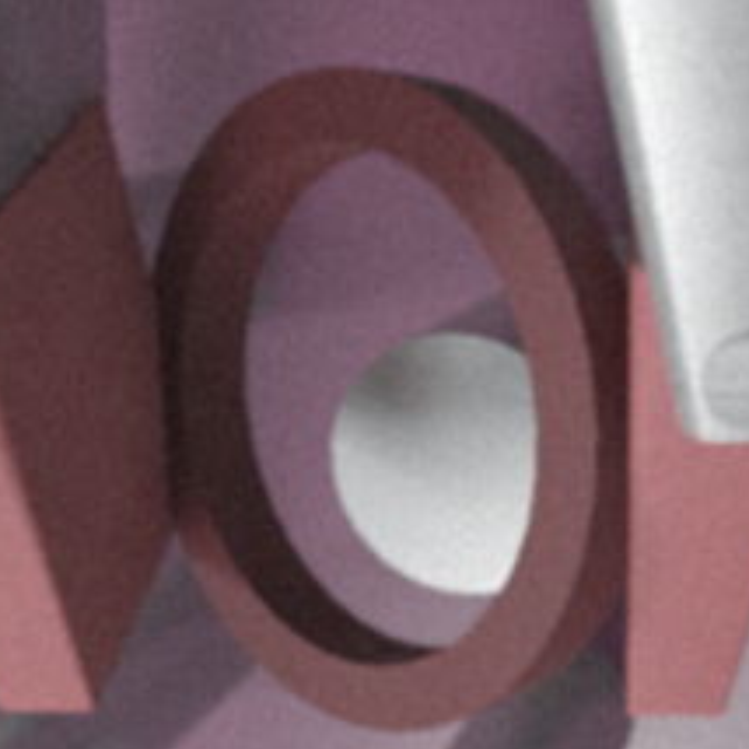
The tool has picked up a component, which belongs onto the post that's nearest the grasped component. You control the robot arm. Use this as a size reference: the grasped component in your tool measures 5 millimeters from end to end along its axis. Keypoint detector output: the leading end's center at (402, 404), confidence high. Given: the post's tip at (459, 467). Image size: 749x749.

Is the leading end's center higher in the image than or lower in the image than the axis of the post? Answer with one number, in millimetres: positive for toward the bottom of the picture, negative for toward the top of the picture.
-8.1
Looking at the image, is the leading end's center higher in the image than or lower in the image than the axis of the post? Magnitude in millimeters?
Higher, 8.1 mm
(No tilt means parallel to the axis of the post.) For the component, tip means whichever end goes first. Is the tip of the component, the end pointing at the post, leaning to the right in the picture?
Yes
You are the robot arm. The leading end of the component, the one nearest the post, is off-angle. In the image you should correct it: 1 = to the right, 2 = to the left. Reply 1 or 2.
2
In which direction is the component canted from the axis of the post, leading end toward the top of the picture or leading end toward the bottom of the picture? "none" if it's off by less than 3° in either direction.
Down
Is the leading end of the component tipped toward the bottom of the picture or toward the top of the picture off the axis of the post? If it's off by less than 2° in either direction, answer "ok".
Down
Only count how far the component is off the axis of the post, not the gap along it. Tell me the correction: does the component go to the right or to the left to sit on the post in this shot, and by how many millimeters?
To the left, 1.8 millimeters
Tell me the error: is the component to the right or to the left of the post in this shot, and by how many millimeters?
To the right, 1.8 millimeters
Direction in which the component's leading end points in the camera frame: [0.60, -0.17, 0.78]
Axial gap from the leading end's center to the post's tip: 15.5 mm
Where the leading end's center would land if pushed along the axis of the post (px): (480, 350)
